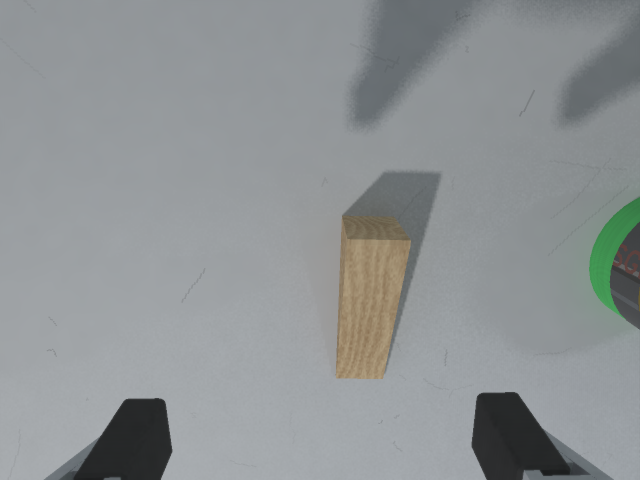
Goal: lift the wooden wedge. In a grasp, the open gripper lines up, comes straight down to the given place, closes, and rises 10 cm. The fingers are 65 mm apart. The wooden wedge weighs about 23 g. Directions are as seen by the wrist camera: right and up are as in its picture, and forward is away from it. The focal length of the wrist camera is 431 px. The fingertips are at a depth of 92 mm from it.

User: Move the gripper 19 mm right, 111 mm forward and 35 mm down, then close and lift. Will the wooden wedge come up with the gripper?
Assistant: No.

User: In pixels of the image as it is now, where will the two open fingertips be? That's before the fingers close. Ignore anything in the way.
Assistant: (291, 397) and (429, 395)

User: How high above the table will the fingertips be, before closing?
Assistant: 15 mm

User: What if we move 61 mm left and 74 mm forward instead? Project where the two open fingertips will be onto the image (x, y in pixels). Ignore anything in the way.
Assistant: (78, 343) and (247, 340)

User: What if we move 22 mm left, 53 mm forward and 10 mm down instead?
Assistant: (158, 388) and (351, 384)
